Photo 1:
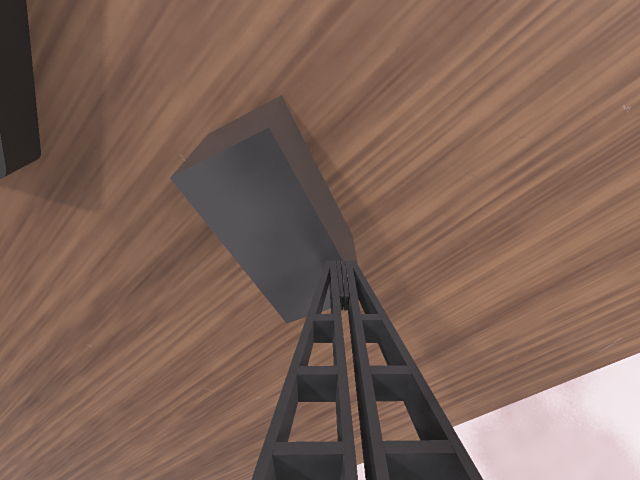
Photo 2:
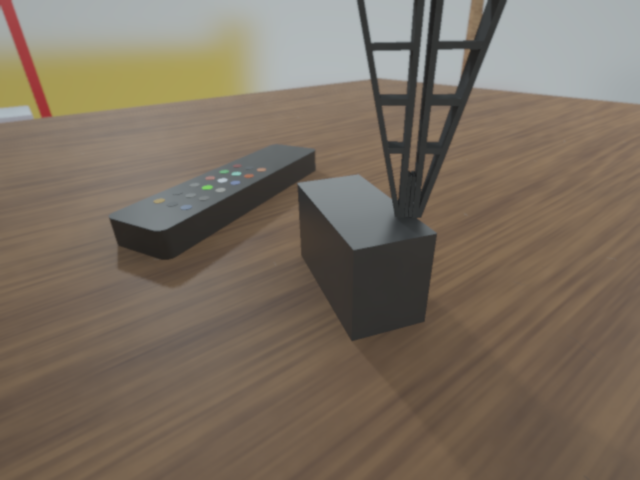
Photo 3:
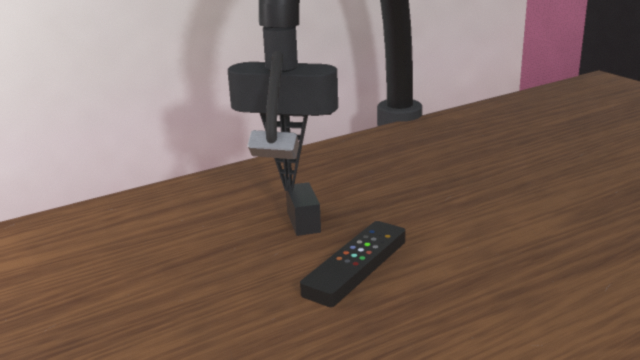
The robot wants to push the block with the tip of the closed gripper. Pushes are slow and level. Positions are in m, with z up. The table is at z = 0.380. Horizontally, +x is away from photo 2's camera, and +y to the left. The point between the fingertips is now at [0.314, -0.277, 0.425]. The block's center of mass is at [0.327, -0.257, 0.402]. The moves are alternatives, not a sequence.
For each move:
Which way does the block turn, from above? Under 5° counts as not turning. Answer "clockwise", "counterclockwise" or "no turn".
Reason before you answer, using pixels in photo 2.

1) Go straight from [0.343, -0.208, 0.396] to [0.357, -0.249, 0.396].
Center of mass: [355, 246]
Path: [260, 243] to [337, 229]
Looking along the push, its line passes 0.031 m left of the center of mass.
Pushing on the left turns it clockwise.
Answer: clockwise

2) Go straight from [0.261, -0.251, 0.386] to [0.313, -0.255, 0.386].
Center of mass: [355, 246]
Path: [353, 378] to [354, 290]
The line of the push goes through the center of mass.
That leaves almost no lever to turn it.
Answer: no turn

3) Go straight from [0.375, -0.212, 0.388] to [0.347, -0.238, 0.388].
Center of mass: [355, 246]
Path: [276, 227] to [318, 250]
The line of the push goes through the center of mass.
That leaves almost no lever to turn it.
Answer: no turn
